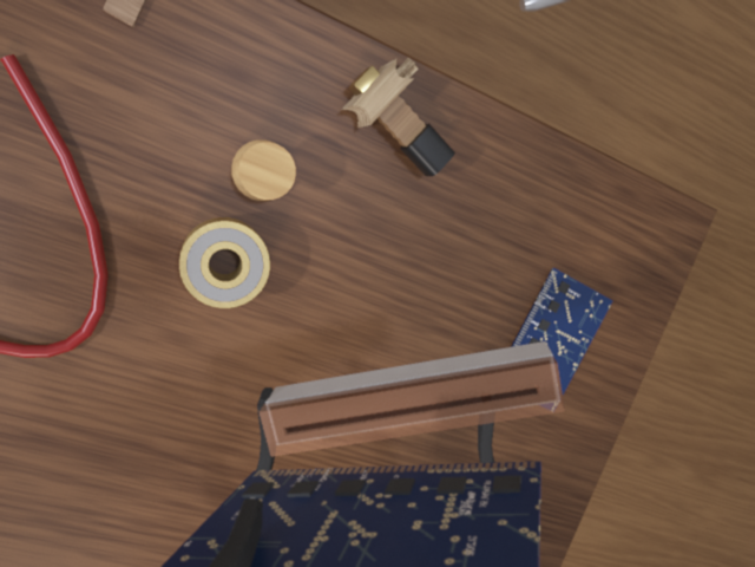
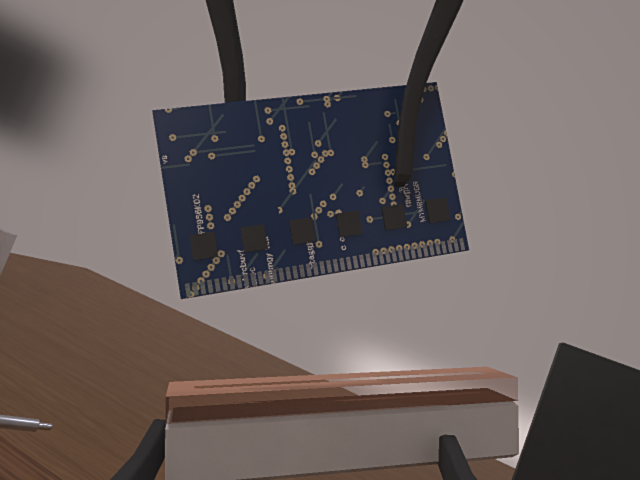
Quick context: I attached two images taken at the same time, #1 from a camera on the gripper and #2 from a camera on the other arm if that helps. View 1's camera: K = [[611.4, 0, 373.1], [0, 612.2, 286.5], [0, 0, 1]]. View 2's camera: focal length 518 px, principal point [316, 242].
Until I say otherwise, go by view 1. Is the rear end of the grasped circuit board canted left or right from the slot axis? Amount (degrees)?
Left, 9.8°

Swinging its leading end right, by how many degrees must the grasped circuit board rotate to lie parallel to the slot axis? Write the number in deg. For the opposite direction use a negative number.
-9.8
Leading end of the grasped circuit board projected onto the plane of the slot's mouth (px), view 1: [395, 421]
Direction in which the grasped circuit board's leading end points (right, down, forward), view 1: [0.27, -0.18, 0.95]
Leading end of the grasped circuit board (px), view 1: [387, 468]
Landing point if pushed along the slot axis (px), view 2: [332, 382]

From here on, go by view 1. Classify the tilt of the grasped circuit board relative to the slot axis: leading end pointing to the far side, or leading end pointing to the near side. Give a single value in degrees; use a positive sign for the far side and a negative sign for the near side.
+0.8
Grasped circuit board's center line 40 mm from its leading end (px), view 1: [344, 549]
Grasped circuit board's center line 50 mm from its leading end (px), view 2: [303, 107]
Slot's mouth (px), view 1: [407, 411]
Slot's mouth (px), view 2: [346, 379]

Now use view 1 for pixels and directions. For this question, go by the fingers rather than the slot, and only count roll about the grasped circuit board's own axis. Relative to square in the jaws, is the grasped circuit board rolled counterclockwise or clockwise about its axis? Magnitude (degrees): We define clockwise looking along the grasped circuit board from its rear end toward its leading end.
Counterclockwise, 13.6°
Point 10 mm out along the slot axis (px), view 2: [346, 345]

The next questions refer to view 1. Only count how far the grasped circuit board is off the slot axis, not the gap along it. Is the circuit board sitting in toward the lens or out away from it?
out

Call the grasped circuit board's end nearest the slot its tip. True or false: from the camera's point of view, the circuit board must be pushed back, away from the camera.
False
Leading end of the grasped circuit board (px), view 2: [332, 273]

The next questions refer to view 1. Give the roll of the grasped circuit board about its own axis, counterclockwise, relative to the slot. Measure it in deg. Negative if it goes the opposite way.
-2.1

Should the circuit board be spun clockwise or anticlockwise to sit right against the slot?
anticlockwise

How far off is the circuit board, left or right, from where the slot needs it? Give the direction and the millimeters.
3.9 mm left

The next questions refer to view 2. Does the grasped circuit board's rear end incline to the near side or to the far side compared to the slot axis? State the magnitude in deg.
Far side, 1.4°

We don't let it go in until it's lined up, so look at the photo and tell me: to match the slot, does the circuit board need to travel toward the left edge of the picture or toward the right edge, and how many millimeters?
Toward the right edge, 4.1 mm

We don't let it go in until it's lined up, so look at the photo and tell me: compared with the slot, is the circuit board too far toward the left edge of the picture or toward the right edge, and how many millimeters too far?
Toward the left edge, 4.1 mm

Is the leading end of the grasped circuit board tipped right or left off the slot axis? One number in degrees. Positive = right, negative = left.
+9.8

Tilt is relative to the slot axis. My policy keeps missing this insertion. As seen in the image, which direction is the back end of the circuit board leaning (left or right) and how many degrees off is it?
Left, 9.8 degrees

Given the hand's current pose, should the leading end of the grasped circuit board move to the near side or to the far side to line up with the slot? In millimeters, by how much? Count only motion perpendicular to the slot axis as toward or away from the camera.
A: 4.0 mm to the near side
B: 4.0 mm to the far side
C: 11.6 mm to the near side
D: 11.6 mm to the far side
B
